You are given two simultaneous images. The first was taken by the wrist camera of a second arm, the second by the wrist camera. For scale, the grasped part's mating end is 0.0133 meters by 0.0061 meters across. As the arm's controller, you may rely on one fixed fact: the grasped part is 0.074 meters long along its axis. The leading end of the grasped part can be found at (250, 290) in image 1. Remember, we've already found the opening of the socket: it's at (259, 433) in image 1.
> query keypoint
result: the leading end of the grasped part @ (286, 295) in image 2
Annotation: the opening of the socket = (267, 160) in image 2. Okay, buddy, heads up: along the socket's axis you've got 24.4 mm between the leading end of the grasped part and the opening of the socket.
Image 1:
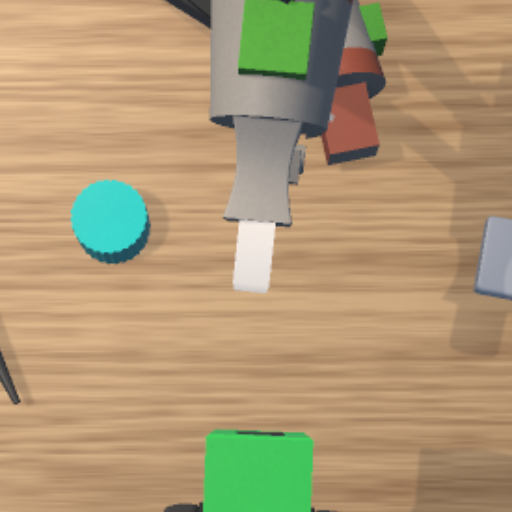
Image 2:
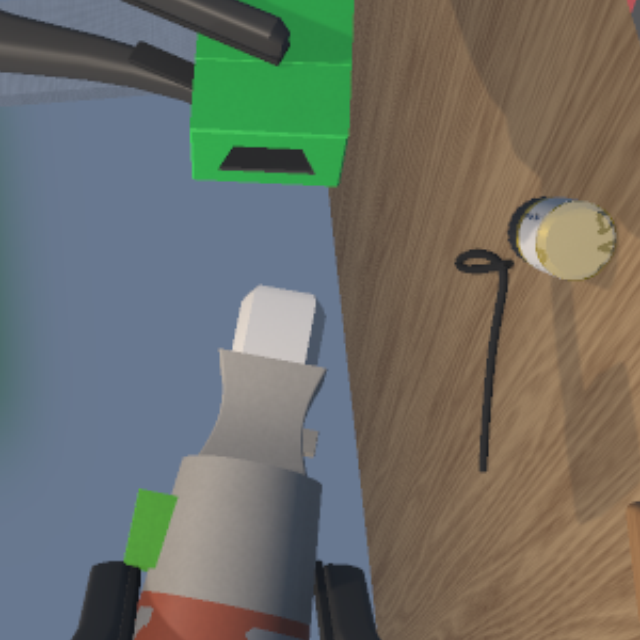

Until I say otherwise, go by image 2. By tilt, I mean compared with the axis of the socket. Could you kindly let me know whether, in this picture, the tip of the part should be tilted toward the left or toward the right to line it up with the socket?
The tip should be tilted toward the left.
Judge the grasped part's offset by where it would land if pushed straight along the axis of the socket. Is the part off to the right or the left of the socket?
It's off to the right.
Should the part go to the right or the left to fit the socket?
It should go to the left.
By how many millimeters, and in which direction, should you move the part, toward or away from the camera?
2.5 mm away from the camera
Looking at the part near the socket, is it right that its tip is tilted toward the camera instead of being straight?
Yes
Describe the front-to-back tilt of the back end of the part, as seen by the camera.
Leaning away from the camera
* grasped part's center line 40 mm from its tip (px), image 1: (275, 54)
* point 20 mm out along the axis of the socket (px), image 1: (264, 314)
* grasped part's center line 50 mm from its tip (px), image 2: (223, 620)
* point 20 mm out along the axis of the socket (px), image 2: (260, 274)
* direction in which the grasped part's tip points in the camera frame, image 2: [0.20, -0.95, 0.22]
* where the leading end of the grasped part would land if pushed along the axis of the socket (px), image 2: (293, 153)
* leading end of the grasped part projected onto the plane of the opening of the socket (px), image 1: (245, 431)
